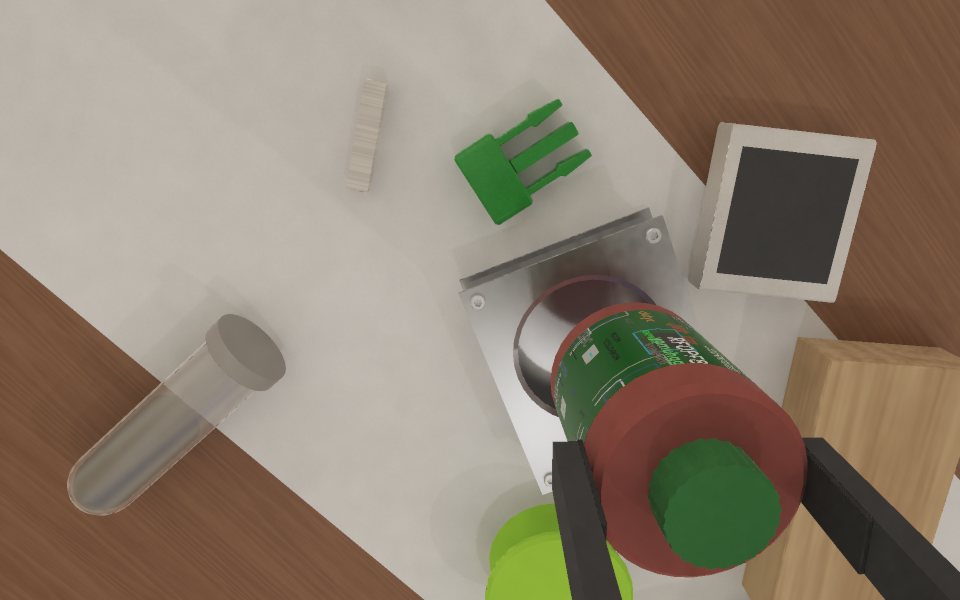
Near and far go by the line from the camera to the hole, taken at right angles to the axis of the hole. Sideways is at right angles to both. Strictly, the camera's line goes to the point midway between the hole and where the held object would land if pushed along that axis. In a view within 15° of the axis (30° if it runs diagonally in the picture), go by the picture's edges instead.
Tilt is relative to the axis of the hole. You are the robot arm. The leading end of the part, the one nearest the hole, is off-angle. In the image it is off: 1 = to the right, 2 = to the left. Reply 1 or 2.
2
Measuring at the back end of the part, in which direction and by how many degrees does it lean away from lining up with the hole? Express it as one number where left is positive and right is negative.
-2°
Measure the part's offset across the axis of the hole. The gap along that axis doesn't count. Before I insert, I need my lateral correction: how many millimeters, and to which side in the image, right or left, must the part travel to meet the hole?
7.1 mm, left
